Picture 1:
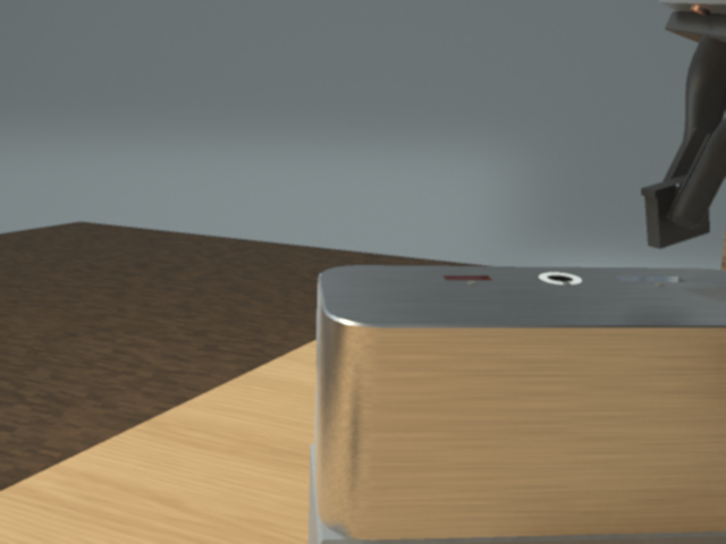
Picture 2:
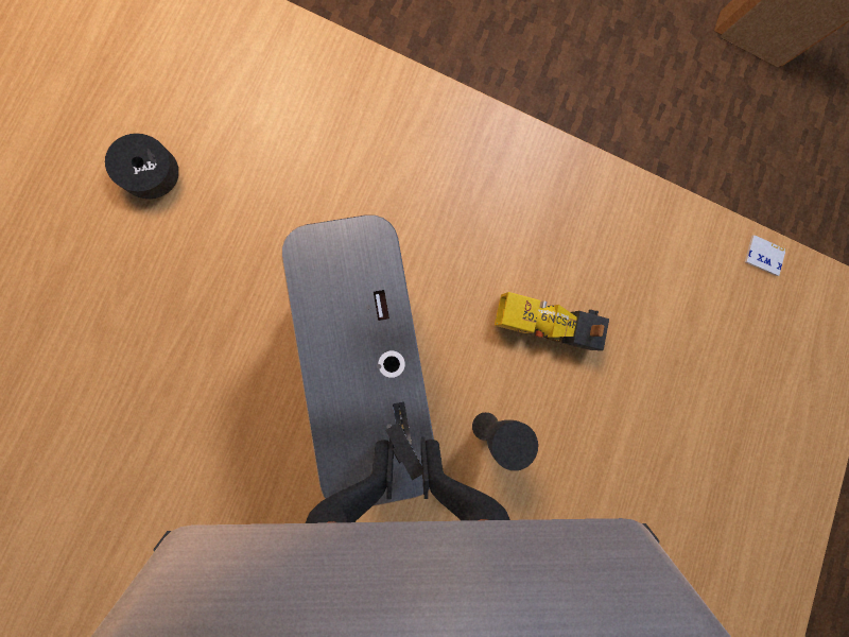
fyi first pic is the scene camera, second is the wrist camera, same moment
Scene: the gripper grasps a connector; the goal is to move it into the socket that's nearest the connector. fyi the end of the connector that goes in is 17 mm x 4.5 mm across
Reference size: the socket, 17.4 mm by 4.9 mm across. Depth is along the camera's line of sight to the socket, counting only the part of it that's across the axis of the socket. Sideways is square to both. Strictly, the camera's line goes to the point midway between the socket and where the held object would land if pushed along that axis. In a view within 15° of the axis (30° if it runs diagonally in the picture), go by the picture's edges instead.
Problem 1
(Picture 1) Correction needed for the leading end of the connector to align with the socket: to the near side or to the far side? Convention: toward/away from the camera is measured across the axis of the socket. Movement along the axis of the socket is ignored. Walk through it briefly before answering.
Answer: Picture 1: leading end at [679, 239], socket at [651, 279]
Picture 2: leading end at [405, 446], socket at [402, 423]
Let g be the gap along the axis, d the offset away from picture 1's camera, and s the offset to the right in picture 1
s ≈ 5.6 mm
In picture 1 it looks 11.0 mm out along the axis: 0.97 g + 0.26 d = 11.0
In picture 2 it looks 0.2 mm across the axis (right is positive): 0.92 d - 0.38 s = 0.2
Solving: g = 10.7 mm, d = 2.5 mm
Answer: Near side
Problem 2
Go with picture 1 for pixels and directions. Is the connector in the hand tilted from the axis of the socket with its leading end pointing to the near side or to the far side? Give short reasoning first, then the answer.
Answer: If it were straight, the connector would be seen about 78° from end-on
It's seen about 73° from end-on
Its back end leans 78 - 73 = 5° to the near side, so its leading end points to the far side
Answer: Far side
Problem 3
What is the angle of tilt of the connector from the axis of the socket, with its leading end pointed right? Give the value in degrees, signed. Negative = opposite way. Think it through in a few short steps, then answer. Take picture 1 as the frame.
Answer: Leading end at [679, 239]
10 mm back along its center line: [677, 202]
If it were straight, that would be at [684, 202]
The difference has a component of 7.3 px left
At about 4.12 px/mm, that's 7.3 / 4.12 = 1.8 mm
Its back end leans asin(1.8 / 10) = 10° that way, so its leading end points right
Answer: 10
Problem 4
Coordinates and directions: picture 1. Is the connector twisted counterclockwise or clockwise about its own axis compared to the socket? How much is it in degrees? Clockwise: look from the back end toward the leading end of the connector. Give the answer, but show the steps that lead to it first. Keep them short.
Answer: Across its leading end, its midline runs from [654, 248] to [703, 231]
Matched to the socket, that would run from [647, 245] to [710, 234]
So it's rolled about 19° counterclockwise
Answer: Counterclockwise, 19 degrees
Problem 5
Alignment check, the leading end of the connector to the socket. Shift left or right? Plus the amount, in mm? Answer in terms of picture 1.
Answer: Left, 5.6 mm
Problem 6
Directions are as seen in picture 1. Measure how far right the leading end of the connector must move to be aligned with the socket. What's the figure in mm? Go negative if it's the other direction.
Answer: -5.6
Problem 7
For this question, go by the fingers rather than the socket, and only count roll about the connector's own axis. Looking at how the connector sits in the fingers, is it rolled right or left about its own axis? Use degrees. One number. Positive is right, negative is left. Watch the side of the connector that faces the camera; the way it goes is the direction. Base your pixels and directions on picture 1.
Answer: 29
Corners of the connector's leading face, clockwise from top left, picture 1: [647, 246], [697, 230], [710, 233], [660, 249]
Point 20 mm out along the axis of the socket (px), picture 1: [660, 204]
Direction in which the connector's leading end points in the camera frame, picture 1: [0.16, 0.94, 0.29]
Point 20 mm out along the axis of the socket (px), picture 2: [403, 437]
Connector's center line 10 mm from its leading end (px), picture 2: [405, 449]
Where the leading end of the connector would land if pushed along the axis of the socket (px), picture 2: [404, 439]
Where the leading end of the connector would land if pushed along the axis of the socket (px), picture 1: [673, 279]
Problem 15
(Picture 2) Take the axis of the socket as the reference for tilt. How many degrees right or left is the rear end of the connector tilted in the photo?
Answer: 2° left.
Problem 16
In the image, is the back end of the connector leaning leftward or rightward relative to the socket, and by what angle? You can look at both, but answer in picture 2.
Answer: Leftward, 2°
